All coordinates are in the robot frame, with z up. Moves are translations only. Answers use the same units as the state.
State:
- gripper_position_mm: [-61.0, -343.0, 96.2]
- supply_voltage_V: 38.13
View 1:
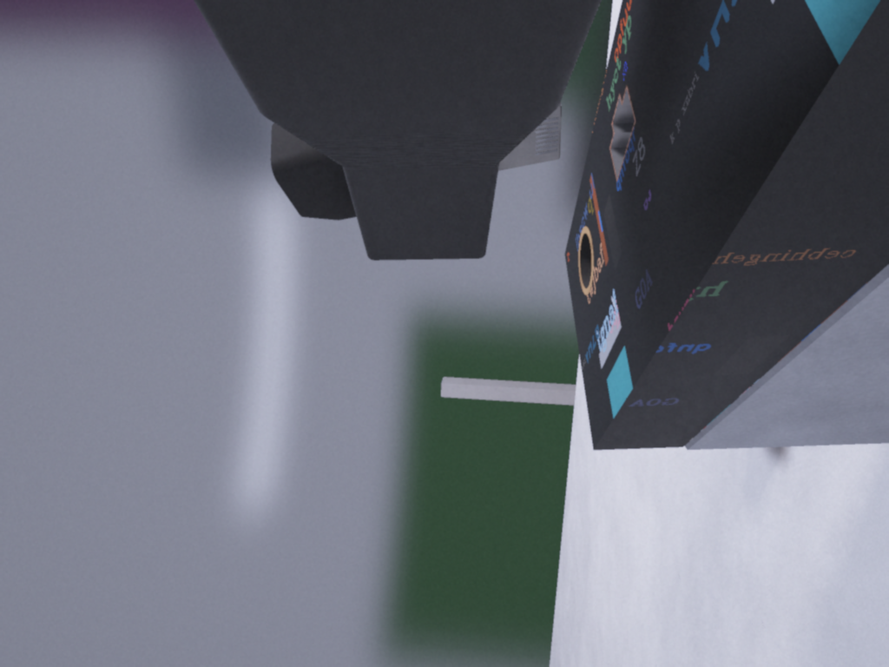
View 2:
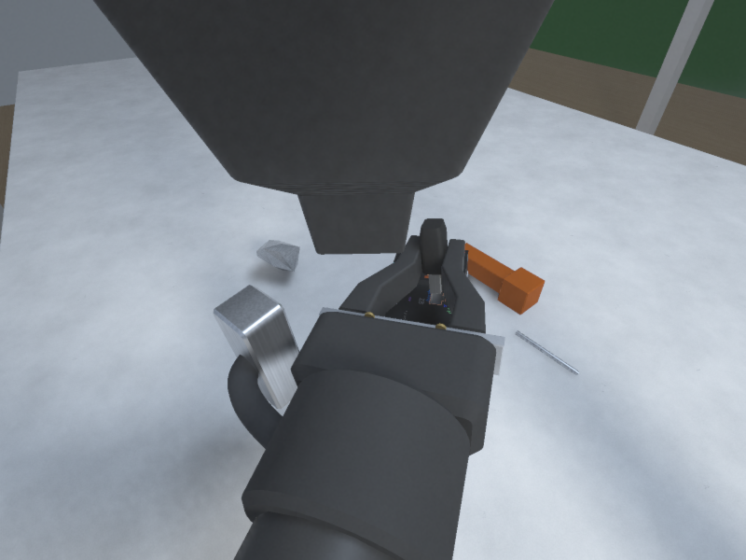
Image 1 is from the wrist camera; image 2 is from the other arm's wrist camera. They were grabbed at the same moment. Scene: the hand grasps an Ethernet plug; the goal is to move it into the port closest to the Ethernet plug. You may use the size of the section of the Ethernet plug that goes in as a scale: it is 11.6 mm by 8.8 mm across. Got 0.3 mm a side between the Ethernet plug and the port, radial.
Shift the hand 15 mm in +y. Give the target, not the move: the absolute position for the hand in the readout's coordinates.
[-61.0, -328.0, 96.2]
